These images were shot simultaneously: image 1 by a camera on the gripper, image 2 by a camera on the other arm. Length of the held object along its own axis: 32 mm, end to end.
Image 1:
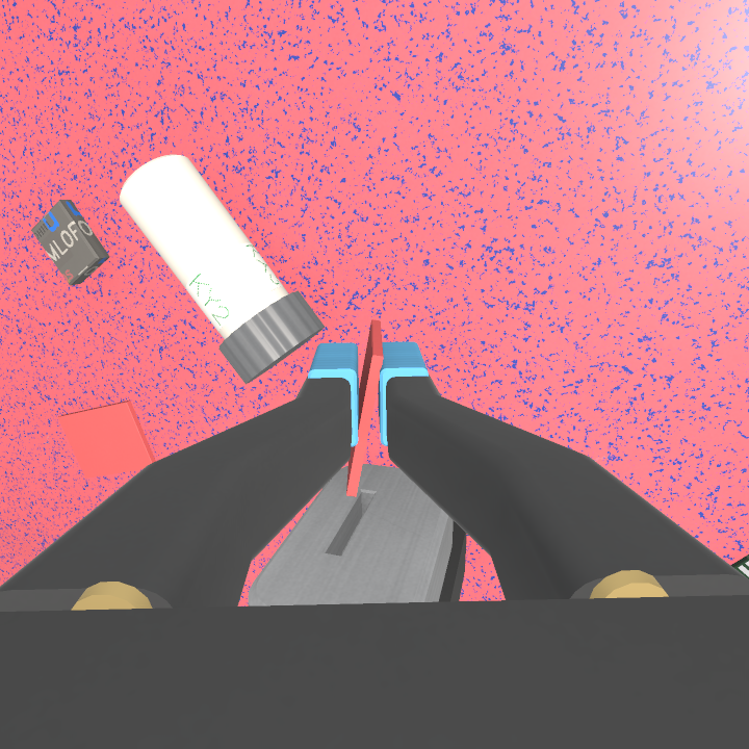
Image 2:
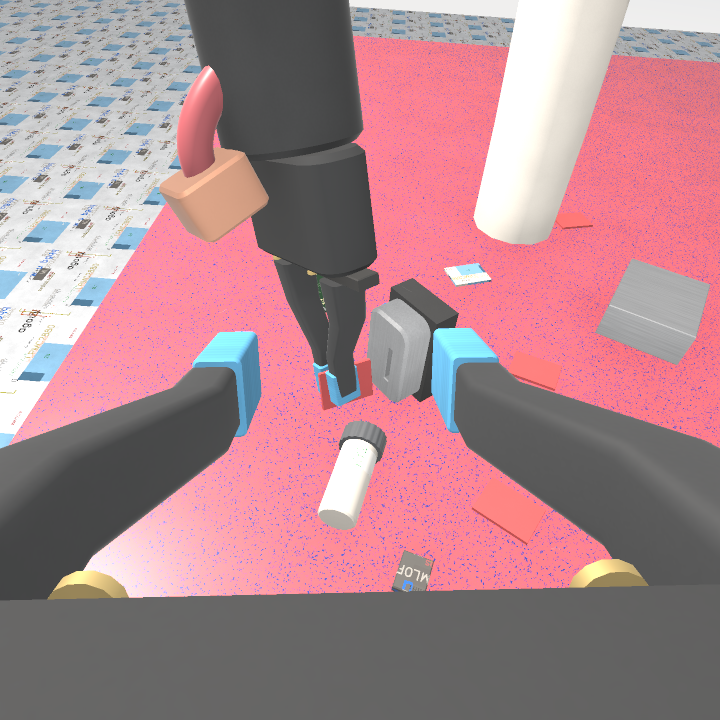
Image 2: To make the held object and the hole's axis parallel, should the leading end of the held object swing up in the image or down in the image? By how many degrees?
up, 9 degrees
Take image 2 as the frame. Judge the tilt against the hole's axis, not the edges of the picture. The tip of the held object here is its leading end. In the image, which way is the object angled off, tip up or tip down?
Tip down
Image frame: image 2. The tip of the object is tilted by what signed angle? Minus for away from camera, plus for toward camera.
+6°
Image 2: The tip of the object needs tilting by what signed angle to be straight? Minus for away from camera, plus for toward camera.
-6°
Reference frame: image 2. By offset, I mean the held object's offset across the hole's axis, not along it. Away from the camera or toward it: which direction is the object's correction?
Toward the camera.
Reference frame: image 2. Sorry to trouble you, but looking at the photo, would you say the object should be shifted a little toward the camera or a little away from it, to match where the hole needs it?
toward
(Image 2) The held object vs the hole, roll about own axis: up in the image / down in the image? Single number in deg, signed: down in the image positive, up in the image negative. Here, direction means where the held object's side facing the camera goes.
-18
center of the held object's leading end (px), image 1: (352, 465)
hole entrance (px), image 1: (351, 519)
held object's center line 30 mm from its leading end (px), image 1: (375, 345)
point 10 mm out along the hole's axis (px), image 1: (350, 481)
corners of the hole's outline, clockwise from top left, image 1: (361, 490), (374, 492), (340, 554), (324, 551)
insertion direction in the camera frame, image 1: [0.01, 0.95, 0.32]
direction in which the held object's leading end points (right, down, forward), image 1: [-0.17, 0.91, 0.37]
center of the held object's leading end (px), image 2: (371, 376)
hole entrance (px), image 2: (387, 364)
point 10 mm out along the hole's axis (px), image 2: (374, 371)
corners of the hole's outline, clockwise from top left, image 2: (388, 347), (391, 351), (387, 381), (384, 377)
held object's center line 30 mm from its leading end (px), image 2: (323, 391)
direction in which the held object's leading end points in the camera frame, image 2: [0.90, -0.27, 0.33]
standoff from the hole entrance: 12.6 mm
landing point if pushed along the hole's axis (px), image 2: (387, 368)
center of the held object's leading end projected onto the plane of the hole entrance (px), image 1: (354, 512)
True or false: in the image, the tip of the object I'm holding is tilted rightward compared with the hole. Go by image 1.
False
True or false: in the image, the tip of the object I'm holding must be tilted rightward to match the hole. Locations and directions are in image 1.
True
